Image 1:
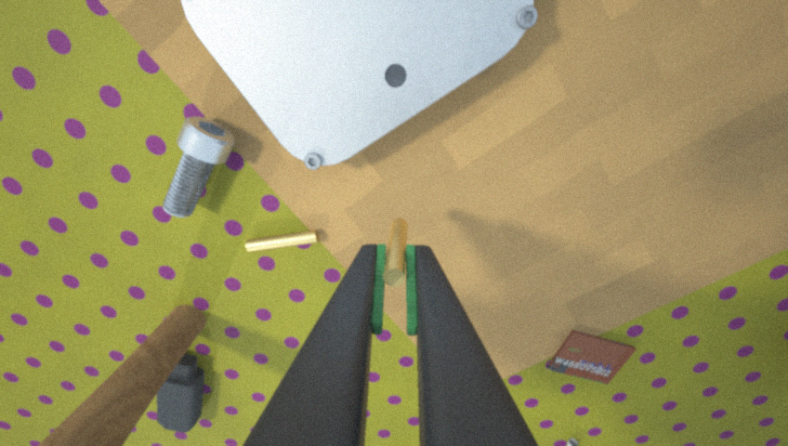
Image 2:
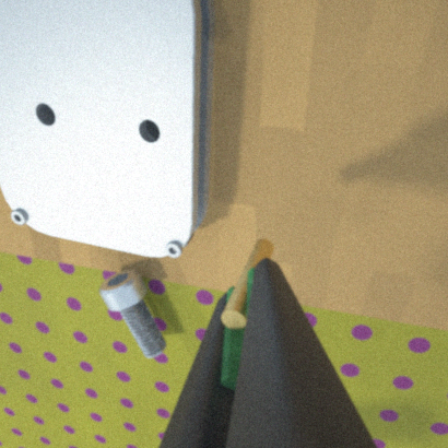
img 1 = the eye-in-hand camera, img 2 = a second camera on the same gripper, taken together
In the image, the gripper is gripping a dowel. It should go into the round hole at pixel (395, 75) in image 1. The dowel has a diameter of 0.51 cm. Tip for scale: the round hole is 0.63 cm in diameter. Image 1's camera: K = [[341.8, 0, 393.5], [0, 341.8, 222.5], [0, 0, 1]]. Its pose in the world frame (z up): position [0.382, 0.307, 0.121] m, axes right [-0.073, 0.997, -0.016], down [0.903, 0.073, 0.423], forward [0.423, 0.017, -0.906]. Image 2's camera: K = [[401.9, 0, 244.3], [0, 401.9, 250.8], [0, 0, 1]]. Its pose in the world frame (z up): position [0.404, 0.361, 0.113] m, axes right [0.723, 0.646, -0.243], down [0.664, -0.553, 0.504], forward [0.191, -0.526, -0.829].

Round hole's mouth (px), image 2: (149, 131)
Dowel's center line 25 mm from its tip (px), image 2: (237, 310)
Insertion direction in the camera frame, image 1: [0.02, -0.42, 0.91]
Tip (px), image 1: (399, 225)

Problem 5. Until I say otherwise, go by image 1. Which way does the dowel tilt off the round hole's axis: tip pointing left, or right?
Right

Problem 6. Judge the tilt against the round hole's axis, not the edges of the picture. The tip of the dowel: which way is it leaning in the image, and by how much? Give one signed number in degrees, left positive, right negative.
-3°

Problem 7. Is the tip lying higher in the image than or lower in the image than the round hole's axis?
Lower
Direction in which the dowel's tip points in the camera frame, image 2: [0.26, -0.53, 0.80]
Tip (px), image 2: (264, 247)
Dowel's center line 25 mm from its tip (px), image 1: (394, 270)
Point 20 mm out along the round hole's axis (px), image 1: (394, 78)
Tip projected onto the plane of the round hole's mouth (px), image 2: (272, 227)

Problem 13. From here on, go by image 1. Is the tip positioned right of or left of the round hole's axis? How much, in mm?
Right, 1 mm
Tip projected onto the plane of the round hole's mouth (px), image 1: (399, 211)
